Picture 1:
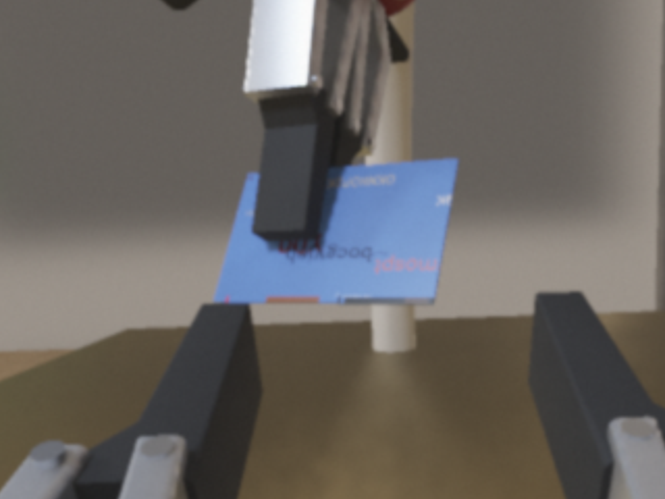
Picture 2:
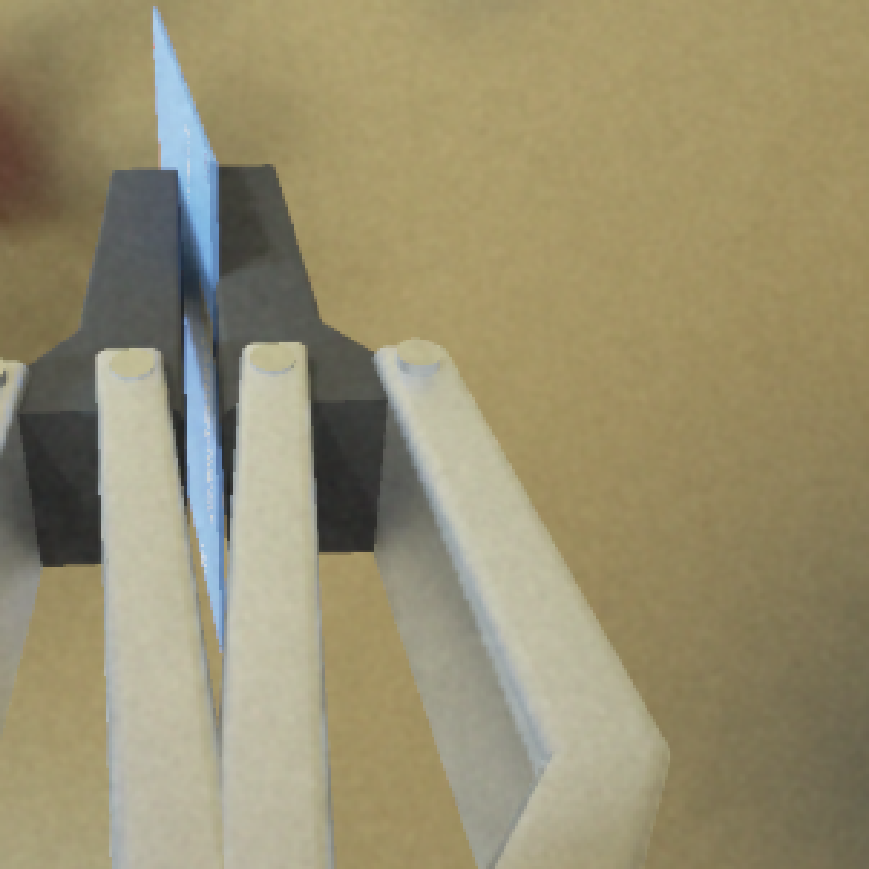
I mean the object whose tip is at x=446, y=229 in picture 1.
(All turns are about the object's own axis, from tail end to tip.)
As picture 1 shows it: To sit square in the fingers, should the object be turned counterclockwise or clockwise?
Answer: counterclockwise
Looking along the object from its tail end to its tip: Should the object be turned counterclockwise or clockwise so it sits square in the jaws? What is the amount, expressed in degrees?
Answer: clockwise, 8 degrees
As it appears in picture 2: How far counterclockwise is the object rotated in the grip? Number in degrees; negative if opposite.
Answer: 8
